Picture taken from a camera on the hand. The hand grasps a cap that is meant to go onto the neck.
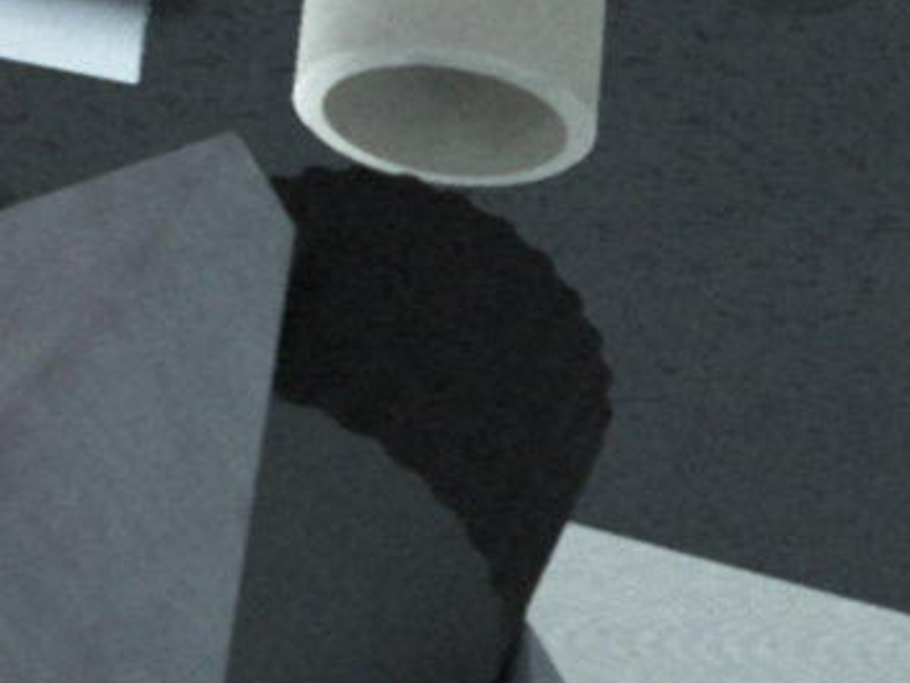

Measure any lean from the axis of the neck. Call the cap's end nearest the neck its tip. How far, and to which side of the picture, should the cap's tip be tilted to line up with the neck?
17° to the left
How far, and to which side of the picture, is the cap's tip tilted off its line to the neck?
17° to the right
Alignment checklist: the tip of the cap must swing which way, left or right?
left
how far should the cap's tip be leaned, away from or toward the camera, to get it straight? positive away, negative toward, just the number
-30°
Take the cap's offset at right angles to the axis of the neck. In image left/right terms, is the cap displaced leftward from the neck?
Yes
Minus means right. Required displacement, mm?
-1.1 mm
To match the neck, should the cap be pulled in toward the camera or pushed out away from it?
Pulled in
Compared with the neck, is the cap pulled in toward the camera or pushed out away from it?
Pushed out
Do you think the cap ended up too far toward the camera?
No
